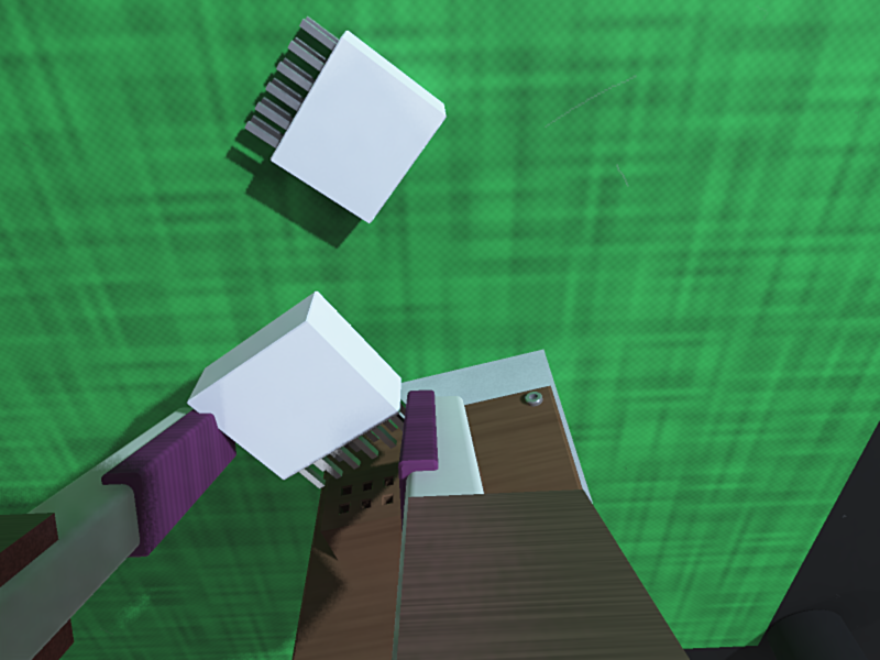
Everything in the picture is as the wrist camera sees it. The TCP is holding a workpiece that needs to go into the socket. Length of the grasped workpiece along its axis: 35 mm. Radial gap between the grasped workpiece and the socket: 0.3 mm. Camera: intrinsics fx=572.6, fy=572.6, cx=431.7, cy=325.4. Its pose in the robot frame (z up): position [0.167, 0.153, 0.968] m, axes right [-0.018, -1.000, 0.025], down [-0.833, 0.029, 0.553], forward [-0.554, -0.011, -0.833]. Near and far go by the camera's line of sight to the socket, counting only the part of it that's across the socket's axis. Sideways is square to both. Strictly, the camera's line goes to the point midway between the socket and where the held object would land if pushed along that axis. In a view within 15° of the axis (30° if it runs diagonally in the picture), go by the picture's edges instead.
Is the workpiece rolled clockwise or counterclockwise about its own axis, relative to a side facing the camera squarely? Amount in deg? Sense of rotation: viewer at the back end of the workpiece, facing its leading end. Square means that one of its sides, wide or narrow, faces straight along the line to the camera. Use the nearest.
35° clockwise
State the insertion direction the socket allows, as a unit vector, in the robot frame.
[-0.97, -0.25, 0.00]
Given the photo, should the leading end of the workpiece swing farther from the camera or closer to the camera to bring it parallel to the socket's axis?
farther
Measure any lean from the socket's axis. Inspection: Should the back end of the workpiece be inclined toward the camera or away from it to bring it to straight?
The back end should be inclined 9° toward the camera.
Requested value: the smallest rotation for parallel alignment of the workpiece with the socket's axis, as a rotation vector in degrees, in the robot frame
[0, -1, -20]
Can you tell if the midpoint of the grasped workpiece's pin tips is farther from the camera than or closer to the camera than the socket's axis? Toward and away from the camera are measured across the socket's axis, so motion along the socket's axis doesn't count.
farther
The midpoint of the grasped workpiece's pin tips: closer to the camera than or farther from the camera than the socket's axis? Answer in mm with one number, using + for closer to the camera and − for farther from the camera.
-5.1
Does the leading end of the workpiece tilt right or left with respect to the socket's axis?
right
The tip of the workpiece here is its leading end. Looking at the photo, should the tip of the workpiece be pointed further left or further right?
It should be pointed further left.
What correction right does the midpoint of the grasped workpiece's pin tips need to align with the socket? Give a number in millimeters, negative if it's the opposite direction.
2.8
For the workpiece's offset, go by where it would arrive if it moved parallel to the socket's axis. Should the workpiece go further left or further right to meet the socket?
right
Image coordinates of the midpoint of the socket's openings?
x=398, y=487
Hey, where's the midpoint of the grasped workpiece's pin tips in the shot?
x=367, y=451
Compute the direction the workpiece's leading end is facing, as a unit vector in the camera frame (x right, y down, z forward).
[0.59, 0.68, 0.45]
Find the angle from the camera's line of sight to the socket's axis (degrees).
44
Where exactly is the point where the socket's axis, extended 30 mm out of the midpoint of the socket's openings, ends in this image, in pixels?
x=352, y=388
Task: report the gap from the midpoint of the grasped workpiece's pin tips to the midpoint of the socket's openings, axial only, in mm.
9.3
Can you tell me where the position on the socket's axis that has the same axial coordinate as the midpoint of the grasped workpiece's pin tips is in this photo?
x=385, y=460
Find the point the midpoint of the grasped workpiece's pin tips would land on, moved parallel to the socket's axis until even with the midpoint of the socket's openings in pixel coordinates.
x=380, y=479
